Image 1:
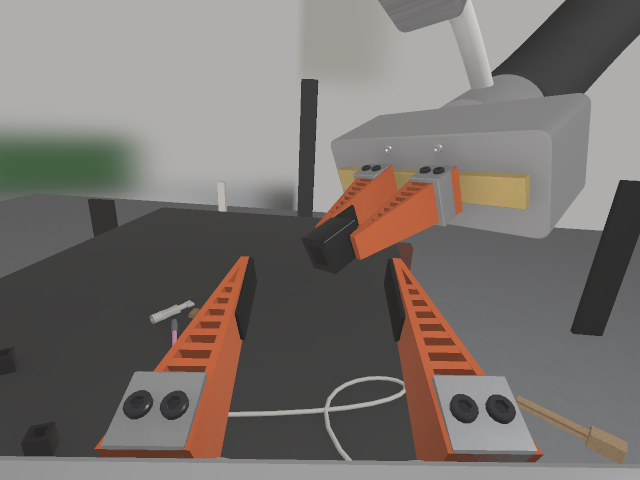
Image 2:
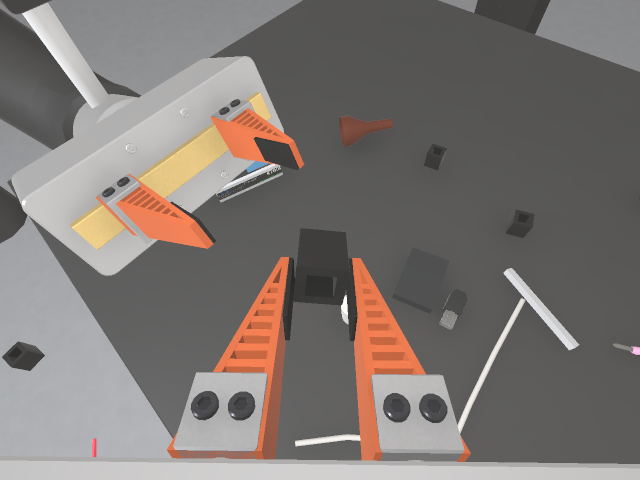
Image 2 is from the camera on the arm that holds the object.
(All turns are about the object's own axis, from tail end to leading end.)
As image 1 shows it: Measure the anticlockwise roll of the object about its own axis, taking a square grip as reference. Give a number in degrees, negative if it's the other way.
6
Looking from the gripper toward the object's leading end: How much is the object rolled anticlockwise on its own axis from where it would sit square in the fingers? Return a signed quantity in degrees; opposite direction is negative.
-6
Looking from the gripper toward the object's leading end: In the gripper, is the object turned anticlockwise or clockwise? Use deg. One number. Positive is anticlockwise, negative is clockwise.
-6
